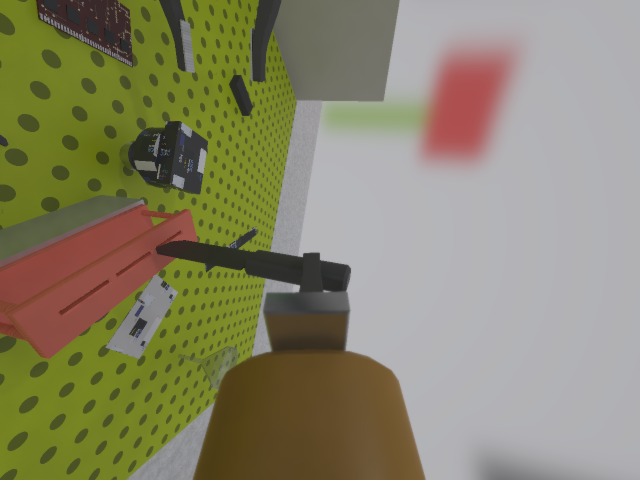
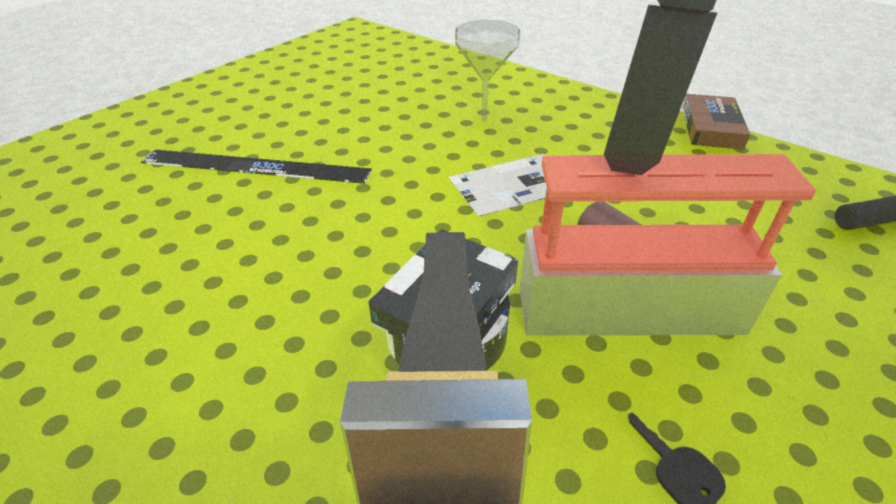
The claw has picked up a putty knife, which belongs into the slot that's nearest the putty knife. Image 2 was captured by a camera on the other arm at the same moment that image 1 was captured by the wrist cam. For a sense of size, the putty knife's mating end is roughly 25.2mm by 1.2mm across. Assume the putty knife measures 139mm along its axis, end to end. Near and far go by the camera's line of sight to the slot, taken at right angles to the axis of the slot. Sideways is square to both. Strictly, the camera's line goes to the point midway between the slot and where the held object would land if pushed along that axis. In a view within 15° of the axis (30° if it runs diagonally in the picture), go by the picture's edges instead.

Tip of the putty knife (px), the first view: (163, 245)
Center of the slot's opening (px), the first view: (170, 239)
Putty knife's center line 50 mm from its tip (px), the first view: (221, 255)
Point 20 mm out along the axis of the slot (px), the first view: (193, 243)
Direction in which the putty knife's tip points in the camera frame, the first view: [-0.96, -0.14, 0.26]
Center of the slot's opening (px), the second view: (607, 174)
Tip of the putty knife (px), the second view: (626, 172)
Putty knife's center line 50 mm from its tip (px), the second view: (662, 68)
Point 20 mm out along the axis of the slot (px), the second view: (616, 136)
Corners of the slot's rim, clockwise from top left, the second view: (579, 173), (635, 172), (636, 175), (580, 176)
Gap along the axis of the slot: 1.1 mm
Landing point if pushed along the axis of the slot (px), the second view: (625, 174)
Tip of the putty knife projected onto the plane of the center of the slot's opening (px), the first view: (162, 244)

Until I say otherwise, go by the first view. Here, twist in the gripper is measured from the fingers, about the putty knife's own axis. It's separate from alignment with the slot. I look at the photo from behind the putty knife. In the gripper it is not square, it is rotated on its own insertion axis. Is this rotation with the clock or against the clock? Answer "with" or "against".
with

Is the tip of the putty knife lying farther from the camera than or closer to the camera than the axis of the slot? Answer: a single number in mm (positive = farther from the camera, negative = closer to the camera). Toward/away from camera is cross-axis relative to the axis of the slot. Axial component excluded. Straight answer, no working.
-6.8

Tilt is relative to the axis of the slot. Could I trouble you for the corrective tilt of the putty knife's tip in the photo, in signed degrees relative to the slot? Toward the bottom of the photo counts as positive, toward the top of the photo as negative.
+1.6°

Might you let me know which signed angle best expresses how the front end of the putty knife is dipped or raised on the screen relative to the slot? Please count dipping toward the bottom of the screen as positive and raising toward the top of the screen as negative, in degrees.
-1.6°

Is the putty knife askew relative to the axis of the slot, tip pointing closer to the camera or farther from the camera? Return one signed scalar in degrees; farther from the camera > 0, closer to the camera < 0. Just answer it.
3.7

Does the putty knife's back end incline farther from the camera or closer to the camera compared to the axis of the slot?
Closer

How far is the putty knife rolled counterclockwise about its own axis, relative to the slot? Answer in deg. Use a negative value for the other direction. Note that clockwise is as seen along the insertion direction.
-9.1

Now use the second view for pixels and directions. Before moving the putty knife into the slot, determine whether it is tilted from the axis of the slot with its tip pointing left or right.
Left

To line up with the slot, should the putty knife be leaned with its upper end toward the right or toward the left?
Its upper end should be leaned toward the left.
